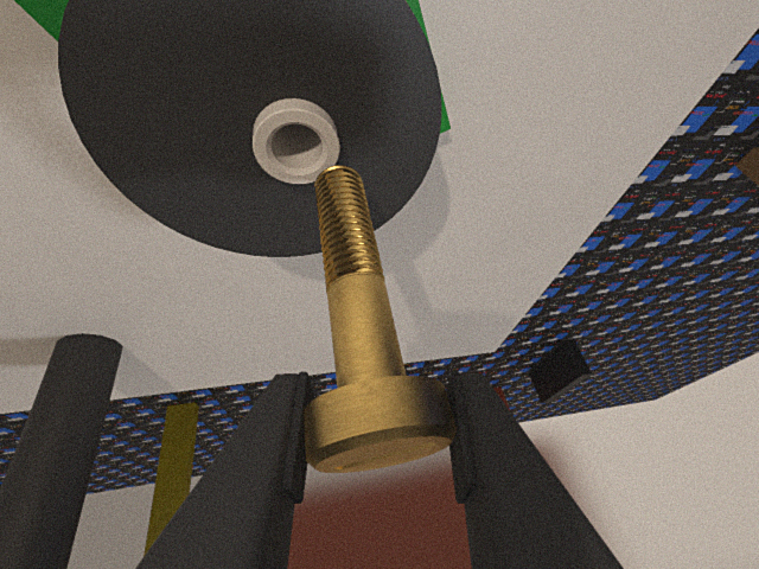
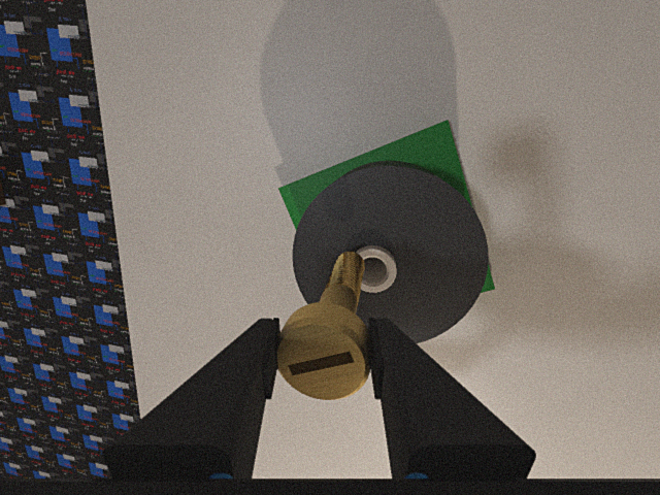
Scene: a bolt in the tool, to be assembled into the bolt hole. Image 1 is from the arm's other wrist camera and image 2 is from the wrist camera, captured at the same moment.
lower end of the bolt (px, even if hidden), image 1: (338, 184)
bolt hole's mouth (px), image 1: (297, 150)
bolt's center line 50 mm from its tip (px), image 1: (360, 314)
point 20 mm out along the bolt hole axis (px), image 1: (300, 191)
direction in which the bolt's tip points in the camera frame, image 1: [-0.17, -0.81, 0.57]
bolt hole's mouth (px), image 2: (372, 271)
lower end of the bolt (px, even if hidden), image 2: (350, 264)
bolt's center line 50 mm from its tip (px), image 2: (336, 309)
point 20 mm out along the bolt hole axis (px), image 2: (370, 286)
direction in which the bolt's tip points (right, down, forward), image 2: [0.17, -0.31, 0.93]
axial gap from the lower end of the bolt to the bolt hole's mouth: 9.7 mm
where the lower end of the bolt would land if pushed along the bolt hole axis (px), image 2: (352, 258)
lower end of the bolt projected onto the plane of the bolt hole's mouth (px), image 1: (335, 165)

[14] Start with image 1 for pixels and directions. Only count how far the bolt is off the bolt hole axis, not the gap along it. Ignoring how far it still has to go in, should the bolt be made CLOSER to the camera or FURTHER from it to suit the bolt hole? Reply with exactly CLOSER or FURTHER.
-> CLOSER

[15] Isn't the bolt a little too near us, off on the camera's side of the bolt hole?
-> No

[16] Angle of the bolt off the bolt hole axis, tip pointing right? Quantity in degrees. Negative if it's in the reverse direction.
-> 0.0
